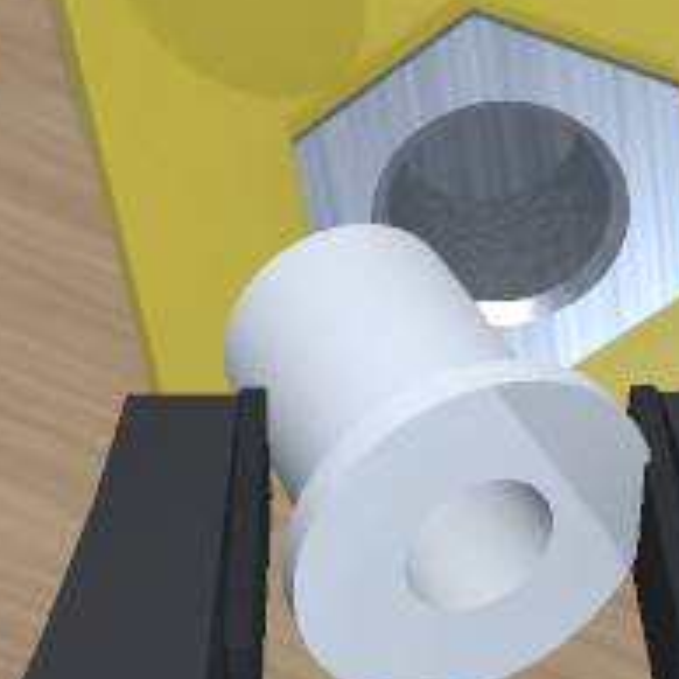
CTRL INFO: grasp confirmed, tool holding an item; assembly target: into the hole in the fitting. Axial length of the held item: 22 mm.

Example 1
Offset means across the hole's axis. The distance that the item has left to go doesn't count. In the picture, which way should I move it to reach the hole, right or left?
right

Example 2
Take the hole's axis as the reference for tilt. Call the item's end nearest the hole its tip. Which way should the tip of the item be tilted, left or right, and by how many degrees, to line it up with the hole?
Right, 20 degrees

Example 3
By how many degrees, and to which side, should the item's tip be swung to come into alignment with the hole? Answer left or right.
20 degrees, right

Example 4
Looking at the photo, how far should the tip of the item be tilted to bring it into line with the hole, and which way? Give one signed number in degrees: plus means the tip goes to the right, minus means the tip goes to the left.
20°

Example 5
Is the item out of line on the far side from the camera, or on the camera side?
On the camera side, 1 mm.

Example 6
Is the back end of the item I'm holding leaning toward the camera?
No.

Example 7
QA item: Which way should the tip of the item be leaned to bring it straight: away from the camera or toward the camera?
The tip should be leaned 3° away from the camera.

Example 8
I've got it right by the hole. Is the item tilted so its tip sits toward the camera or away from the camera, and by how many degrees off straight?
Tip toward the camera, 3°
